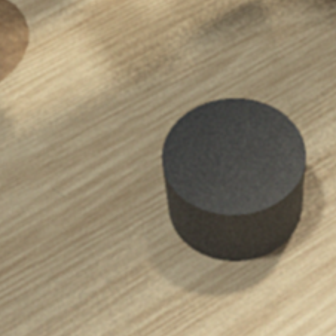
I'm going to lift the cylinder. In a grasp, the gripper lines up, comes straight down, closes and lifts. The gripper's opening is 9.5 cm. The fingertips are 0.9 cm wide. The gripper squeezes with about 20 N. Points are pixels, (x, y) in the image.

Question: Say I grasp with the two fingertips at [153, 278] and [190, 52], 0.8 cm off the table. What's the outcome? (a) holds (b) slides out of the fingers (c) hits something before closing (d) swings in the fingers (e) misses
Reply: b
